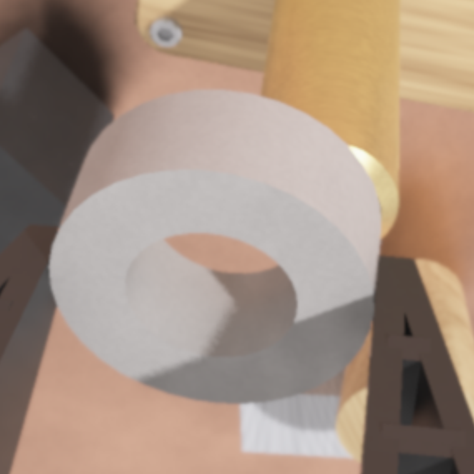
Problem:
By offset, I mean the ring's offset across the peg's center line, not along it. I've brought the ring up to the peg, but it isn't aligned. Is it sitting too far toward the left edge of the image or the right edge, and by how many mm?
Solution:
The left edge, 11.1 mm
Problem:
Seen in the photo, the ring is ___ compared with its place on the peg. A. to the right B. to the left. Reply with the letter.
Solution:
B
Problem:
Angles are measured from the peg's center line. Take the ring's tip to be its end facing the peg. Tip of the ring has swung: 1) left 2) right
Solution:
2
